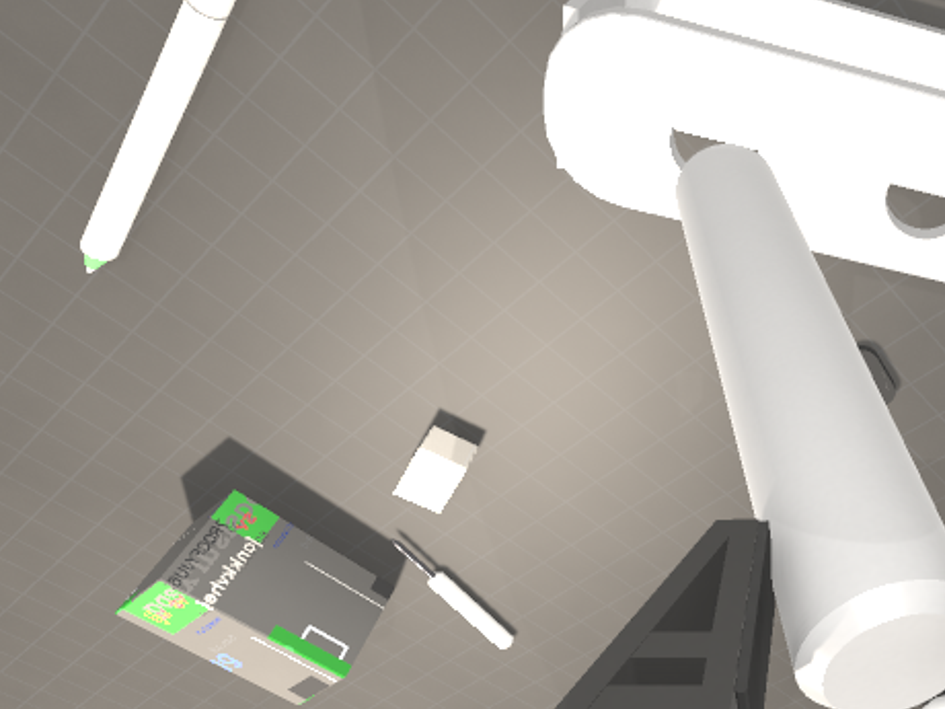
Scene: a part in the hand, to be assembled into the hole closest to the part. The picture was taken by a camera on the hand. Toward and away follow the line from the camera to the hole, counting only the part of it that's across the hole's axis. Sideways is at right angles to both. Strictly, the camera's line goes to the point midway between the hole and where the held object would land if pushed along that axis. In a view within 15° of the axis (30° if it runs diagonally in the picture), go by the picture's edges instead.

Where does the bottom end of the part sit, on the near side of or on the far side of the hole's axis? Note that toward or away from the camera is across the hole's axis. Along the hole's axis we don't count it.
Near side
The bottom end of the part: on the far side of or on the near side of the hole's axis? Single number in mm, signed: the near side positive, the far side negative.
8.7
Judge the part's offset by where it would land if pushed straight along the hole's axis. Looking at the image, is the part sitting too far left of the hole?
No
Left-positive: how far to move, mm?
4.7 mm
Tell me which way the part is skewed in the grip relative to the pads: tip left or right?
Left
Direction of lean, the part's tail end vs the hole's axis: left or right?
Right
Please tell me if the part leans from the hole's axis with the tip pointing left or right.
Left
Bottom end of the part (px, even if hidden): [725, 188]
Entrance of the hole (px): [713, 147]
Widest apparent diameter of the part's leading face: 78 px
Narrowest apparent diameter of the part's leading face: 73 px
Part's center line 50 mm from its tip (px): [779, 336]
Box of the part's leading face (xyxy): [685, 150, 764, 224]
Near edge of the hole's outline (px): [727, 108]
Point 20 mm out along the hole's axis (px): [699, 186]
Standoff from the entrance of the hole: 34.2 mm
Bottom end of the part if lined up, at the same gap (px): [686, 218]
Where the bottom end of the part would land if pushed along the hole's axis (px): [747, 120]
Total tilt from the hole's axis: 16.2°
